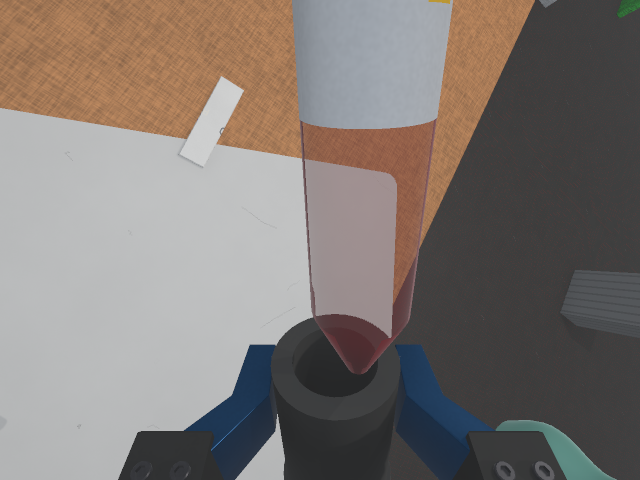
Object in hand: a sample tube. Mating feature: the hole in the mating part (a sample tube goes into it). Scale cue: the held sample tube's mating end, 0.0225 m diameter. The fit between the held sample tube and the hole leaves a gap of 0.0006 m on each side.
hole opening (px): [334, 358]
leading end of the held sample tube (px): [358, 365]
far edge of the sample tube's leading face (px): [357, 356]
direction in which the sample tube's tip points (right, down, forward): [0.03, 0.87, 0.50]
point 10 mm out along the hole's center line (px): [334, 332]

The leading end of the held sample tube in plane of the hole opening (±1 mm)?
no
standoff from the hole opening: 2.8 mm
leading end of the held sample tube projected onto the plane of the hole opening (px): [357, 372]

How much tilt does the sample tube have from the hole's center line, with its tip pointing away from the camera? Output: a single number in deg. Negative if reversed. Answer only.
0.0

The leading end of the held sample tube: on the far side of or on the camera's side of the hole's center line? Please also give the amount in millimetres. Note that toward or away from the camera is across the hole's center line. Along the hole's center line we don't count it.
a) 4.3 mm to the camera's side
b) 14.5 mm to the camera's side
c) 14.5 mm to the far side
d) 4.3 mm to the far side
a

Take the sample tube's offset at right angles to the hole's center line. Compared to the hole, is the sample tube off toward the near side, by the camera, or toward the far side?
Toward the near side, 4.3 mm.
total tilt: 0.0°
